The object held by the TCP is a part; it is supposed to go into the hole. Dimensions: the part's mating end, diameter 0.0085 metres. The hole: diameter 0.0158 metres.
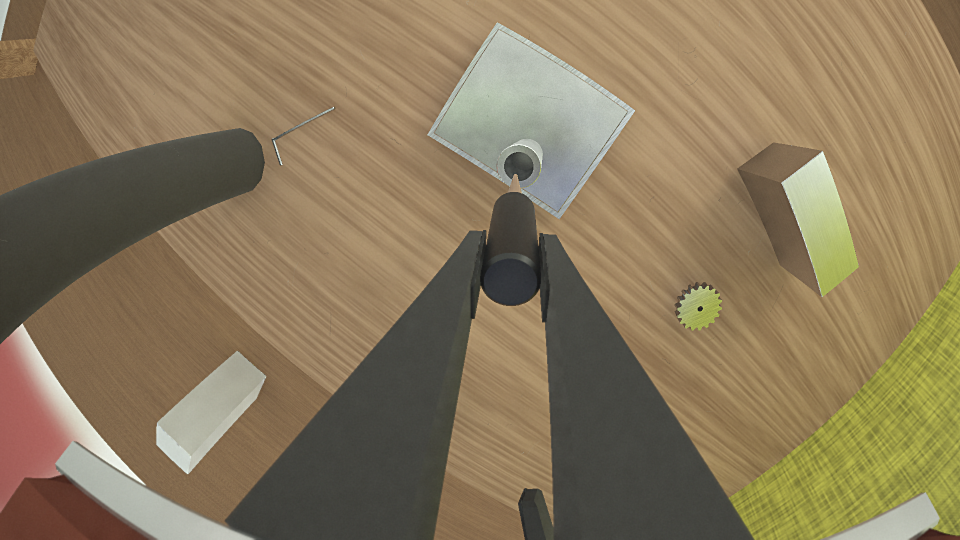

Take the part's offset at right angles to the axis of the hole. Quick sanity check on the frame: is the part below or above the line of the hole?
Below
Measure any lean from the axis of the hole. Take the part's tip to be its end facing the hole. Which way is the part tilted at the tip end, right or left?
Left
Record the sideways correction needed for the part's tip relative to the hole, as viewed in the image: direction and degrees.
Right, 4°
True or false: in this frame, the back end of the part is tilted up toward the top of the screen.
False
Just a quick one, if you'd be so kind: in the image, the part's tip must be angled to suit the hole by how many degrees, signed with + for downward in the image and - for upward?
+7°
